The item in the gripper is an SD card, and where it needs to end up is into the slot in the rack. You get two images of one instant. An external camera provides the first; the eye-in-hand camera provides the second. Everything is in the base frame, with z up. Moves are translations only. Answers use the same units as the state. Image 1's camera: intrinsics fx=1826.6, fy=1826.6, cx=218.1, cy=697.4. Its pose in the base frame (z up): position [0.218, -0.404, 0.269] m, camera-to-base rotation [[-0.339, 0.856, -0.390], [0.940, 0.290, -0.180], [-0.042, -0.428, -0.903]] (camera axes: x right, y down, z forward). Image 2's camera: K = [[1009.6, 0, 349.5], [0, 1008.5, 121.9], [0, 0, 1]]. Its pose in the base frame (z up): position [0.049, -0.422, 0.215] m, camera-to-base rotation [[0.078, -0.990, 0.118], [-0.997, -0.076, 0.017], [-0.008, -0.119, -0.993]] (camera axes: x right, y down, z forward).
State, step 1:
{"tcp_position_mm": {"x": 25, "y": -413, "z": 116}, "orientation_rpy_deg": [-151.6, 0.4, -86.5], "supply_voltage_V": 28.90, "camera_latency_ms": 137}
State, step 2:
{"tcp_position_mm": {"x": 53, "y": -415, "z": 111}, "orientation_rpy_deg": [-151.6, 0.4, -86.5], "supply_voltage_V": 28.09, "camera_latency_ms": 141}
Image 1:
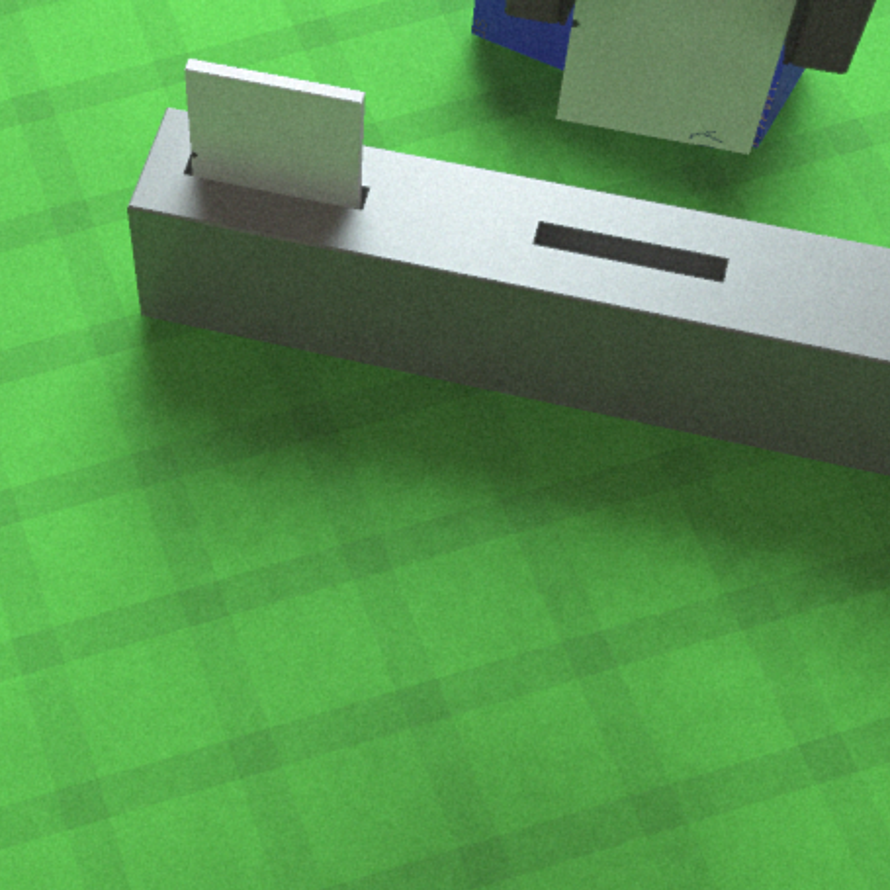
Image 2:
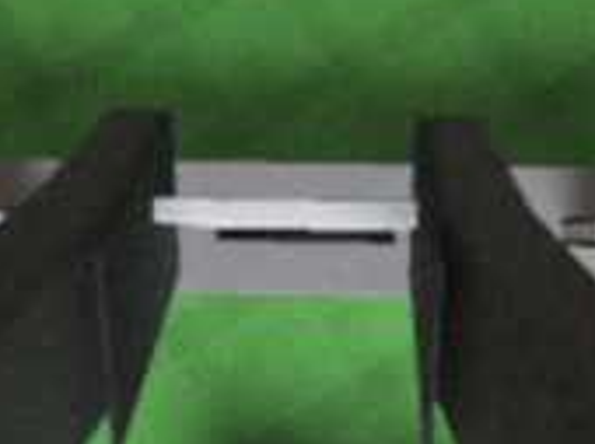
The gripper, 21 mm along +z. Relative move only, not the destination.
{"x": 0, "y": 0, "z": 21}

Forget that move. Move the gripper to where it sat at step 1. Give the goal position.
{"x": 25, "y": -413, "z": 116}

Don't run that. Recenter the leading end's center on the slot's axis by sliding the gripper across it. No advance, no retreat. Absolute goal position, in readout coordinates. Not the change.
{"x": 52, "y": -414, "z": 111}
